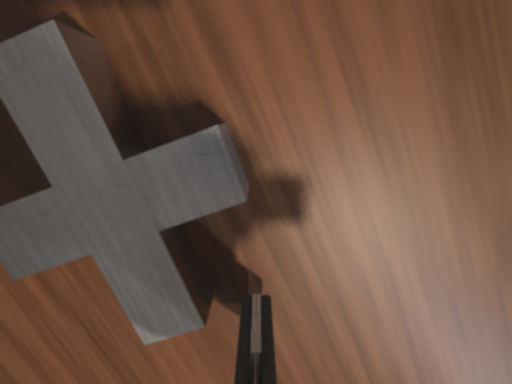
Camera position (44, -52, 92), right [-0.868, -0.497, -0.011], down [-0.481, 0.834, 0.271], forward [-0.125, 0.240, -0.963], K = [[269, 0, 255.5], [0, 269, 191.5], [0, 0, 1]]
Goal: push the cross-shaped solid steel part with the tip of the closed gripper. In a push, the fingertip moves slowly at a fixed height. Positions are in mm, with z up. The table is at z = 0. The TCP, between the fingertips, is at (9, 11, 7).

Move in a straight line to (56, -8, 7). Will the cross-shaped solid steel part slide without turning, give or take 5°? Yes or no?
Yes

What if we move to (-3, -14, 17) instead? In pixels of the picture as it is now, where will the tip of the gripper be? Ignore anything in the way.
(328, 296)
